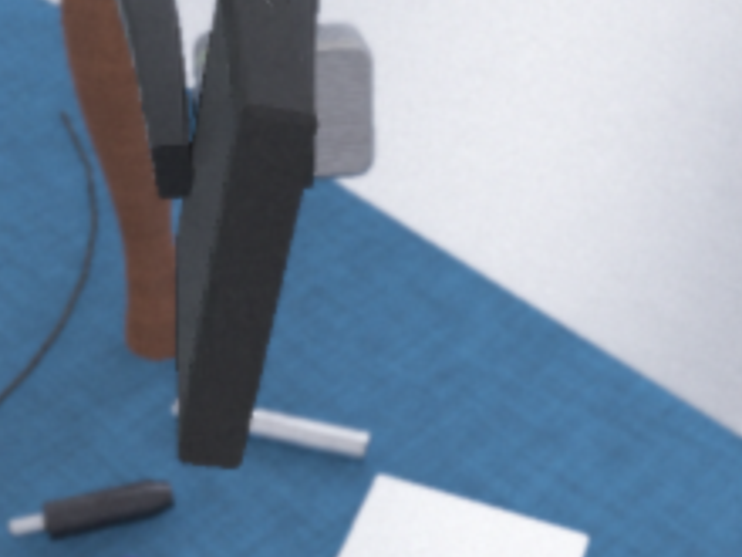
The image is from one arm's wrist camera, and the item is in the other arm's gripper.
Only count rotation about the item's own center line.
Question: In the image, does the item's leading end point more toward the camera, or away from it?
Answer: toward
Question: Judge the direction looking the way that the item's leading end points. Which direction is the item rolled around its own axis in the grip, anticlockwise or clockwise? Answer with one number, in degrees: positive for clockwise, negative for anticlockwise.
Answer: -14
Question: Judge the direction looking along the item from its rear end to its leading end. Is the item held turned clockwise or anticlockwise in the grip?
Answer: anticlockwise
